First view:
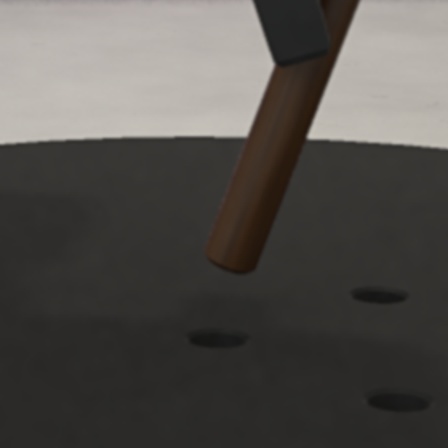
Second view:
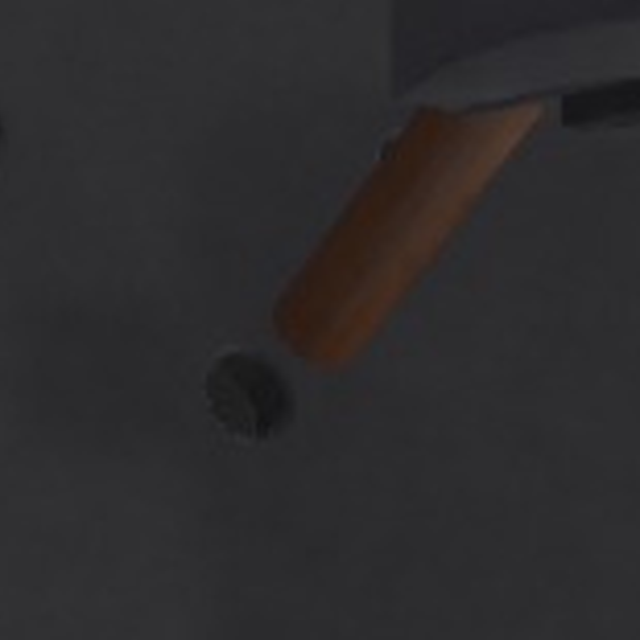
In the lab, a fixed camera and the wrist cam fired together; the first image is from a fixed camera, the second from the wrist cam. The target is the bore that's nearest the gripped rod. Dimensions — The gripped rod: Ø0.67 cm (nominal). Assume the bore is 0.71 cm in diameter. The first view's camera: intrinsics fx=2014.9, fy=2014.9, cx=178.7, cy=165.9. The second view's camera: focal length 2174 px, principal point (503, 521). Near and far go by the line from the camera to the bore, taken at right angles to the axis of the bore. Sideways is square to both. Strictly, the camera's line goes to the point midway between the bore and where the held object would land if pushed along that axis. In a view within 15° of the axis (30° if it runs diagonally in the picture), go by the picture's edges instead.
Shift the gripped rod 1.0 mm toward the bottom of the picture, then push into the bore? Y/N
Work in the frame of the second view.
No. Tilt the gripped rod's tail end 15° toward the bottom of the picture and 12° nearer to the camera, pivoting on its tip. Then make that move, and slide it straight in.
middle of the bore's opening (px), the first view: (217, 337)
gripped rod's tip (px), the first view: (227, 264)
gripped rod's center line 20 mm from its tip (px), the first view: (285, 114)
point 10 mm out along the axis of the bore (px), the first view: (219, 258)
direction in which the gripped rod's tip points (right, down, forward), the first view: [-0.34, 0.90, 0.27]
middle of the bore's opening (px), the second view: (249, 393)
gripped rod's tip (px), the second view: (308, 337)
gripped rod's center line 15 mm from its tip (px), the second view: (411, 200)
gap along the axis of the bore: 9.2 mm
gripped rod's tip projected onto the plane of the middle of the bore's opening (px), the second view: (245, 379)
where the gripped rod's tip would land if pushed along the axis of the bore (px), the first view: (226, 337)
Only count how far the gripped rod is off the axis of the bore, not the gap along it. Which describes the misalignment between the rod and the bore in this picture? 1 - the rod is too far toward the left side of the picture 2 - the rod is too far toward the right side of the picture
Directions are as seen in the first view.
2
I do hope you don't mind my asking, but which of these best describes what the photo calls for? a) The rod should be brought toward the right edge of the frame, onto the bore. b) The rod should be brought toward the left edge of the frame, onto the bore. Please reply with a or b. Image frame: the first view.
b
